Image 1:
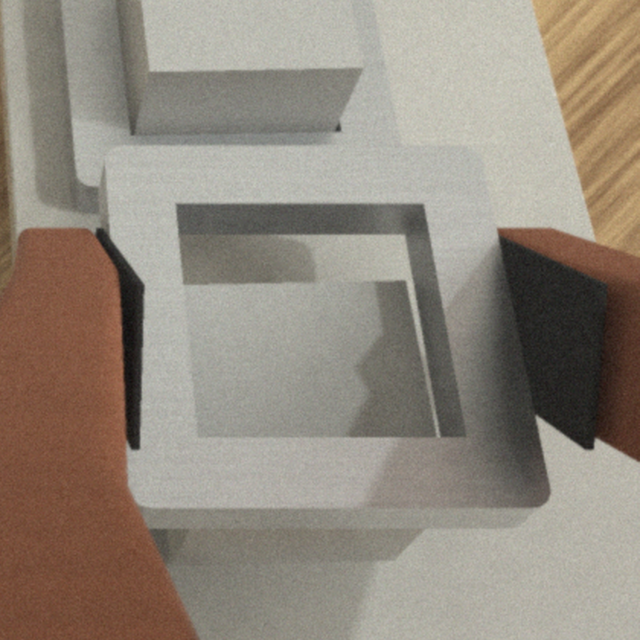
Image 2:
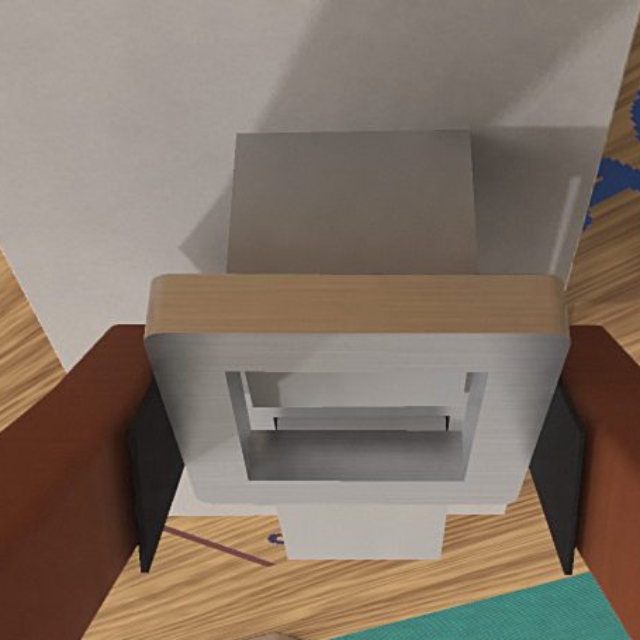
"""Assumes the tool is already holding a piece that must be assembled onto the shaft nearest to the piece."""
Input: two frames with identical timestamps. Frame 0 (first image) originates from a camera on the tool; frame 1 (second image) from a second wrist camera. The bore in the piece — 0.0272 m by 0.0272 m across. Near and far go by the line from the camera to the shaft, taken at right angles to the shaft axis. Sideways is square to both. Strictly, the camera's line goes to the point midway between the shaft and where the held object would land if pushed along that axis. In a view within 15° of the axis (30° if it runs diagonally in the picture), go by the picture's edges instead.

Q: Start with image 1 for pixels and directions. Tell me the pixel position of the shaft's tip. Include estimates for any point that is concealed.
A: [307, 390]
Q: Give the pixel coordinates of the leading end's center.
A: [299, 343]
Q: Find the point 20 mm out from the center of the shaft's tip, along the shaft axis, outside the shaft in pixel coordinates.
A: [355, 310]
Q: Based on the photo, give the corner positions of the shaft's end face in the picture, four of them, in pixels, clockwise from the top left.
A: [174, 285], [406, 280], [450, 503], [201, 509]
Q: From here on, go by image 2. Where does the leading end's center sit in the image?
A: [356, 377]
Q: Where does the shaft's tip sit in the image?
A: [354, 352]
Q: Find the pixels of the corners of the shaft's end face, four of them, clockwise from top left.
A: [225, 287], [479, 284], [462, 405], [252, 407]
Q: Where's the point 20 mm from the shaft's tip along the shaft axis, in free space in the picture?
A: [354, 516]
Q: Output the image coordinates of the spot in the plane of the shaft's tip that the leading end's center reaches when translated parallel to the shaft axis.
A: [356, 376]
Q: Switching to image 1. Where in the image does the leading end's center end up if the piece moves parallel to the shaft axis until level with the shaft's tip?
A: [299, 344]
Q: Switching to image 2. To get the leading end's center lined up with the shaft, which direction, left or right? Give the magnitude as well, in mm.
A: left, 0.2 mm
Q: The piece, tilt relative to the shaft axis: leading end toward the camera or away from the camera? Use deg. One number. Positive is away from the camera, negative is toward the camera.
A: 0
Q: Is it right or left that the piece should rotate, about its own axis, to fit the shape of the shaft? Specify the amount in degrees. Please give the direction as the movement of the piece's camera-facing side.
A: left, 1 degree
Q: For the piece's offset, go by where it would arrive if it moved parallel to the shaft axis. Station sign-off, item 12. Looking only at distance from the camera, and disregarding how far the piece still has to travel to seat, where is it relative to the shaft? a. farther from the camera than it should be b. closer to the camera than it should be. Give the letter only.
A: a
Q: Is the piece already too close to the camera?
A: No
